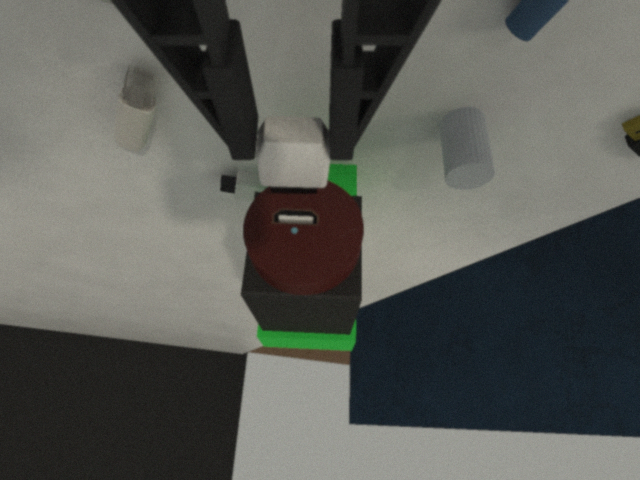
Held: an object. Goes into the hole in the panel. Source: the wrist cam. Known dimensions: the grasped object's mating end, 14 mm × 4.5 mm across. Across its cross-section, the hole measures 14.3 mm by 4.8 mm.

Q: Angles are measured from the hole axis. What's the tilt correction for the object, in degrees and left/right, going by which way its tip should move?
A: 3° right

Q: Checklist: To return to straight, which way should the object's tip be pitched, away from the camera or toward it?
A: The tip should be pitched 4° toward the camera.

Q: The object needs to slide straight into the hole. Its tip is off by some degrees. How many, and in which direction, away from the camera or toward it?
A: 4 degrees, away from the camera.

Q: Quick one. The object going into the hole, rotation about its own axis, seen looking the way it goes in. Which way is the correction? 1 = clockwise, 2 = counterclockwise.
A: 1

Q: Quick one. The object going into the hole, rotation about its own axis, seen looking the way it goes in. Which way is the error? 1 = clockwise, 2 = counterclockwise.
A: 2

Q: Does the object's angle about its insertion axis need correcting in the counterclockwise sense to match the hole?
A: No.

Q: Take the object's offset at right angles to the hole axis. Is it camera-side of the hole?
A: No.
